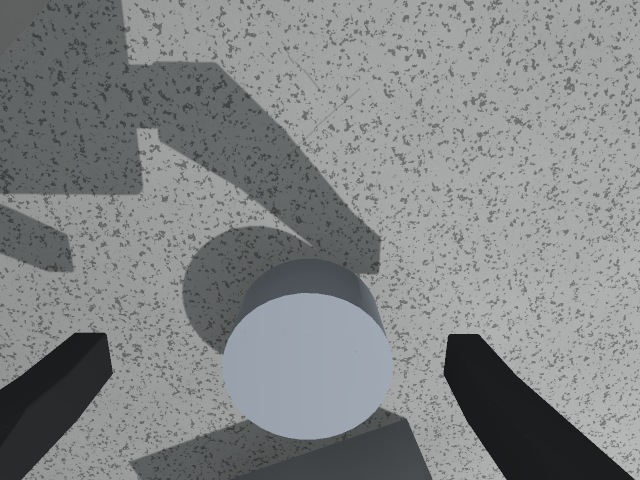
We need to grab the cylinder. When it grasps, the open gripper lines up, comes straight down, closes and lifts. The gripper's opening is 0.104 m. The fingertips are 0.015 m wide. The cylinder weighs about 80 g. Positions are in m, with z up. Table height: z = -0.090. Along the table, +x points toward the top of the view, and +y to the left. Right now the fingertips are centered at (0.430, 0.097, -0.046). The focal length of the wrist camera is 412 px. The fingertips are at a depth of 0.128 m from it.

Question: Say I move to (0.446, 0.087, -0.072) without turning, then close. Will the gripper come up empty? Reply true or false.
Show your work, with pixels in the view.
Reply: Open fingertips: (164, 274) and (454, 276)
Their height above the table: 0.018 m
Way in: clear.
The fingers overlap it by 0.015 m from their tips.
They only catch its edge, so the first finger pushes it aside.
Answer: true

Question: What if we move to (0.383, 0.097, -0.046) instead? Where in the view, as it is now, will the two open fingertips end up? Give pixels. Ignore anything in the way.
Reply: (131, 474) and (433, 473)
